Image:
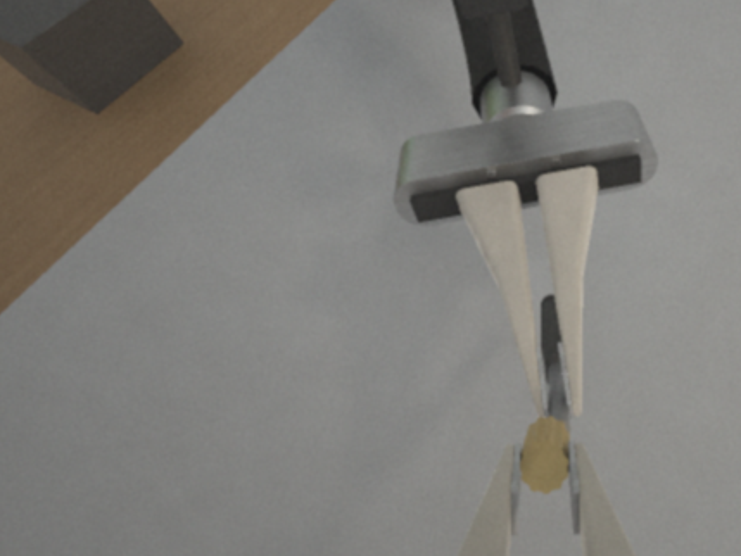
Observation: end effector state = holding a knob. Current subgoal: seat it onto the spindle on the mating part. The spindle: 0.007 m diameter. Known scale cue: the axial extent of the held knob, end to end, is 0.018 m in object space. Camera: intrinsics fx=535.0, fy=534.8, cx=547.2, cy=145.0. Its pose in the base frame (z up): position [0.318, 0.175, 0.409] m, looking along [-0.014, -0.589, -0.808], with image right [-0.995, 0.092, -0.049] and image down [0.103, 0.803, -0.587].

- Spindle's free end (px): (560, 429)
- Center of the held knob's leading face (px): (547, 439)
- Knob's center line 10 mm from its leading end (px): (545, 453)
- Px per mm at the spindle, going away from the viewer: 3.1
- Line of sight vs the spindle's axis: 25.9°
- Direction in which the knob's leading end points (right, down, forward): [0.06, 0.12, 0.99]
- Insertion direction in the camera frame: [-0.01, 0.04, 1.00]
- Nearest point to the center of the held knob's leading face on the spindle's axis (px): (560, 438)
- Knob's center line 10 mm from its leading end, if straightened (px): (548, 456)
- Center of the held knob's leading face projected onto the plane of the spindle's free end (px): (547, 431)

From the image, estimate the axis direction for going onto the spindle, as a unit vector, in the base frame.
[0.00, -0.56, -0.83]

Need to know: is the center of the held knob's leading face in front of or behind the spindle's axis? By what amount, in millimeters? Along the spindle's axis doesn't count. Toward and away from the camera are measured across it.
0.2 mm behind

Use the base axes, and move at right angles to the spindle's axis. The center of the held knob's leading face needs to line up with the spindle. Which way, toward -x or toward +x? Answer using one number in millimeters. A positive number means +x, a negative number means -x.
-4.3

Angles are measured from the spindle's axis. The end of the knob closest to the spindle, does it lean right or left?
It leans right.

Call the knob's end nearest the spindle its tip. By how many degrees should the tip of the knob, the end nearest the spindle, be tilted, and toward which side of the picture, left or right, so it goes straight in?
3.8° to the left
